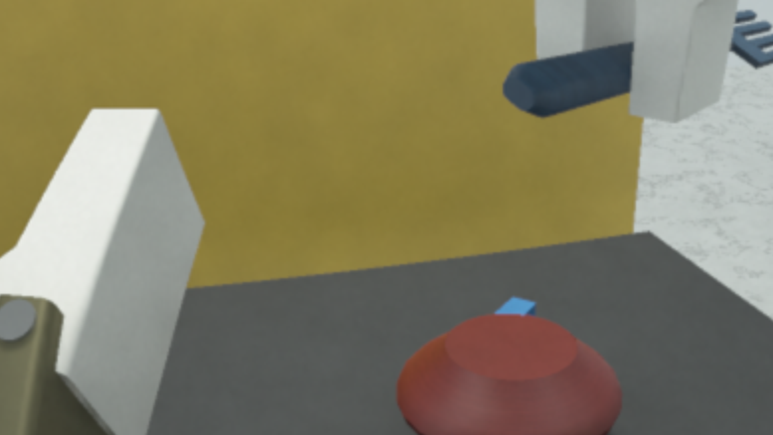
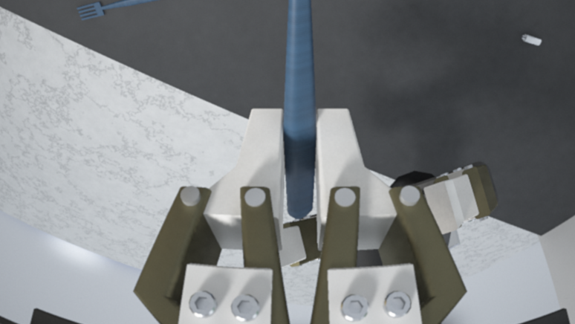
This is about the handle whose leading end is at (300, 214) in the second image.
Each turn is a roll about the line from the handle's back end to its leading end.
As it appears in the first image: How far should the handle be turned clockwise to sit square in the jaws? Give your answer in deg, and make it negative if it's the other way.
-26
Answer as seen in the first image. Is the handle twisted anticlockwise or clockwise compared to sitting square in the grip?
Clockwise
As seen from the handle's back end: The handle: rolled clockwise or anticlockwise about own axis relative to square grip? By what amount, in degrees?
Anticlockwise, 26°
